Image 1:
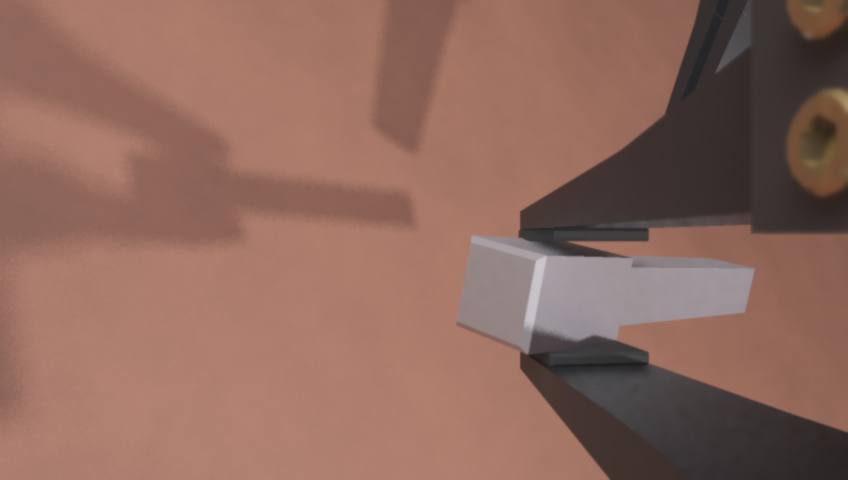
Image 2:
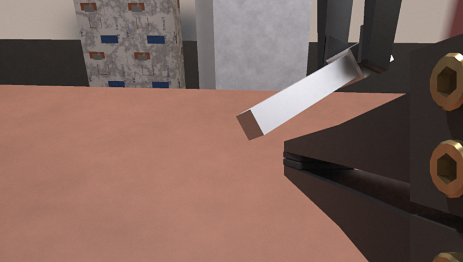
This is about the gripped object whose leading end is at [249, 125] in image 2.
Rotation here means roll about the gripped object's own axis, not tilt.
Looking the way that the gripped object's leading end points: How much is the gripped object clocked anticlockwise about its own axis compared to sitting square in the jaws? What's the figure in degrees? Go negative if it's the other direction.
-12

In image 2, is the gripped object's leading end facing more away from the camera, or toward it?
toward
